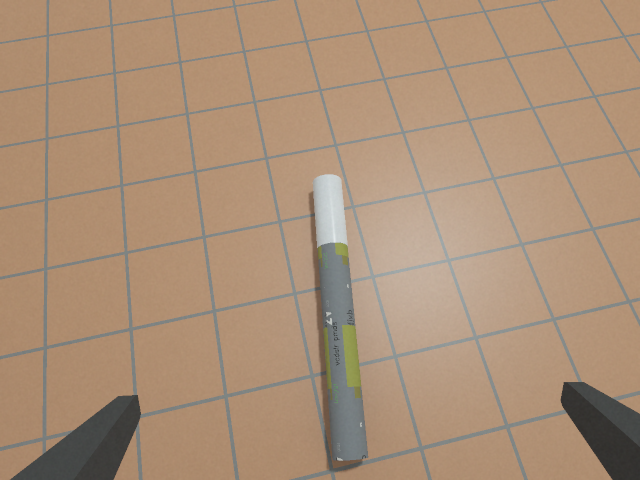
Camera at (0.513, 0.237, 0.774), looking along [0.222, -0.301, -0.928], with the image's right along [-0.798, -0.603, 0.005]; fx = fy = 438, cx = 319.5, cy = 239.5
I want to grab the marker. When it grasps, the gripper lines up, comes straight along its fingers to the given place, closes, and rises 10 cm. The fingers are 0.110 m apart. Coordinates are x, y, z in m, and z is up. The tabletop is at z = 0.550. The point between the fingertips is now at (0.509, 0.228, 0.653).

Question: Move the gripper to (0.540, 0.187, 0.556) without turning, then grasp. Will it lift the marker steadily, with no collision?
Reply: Yes
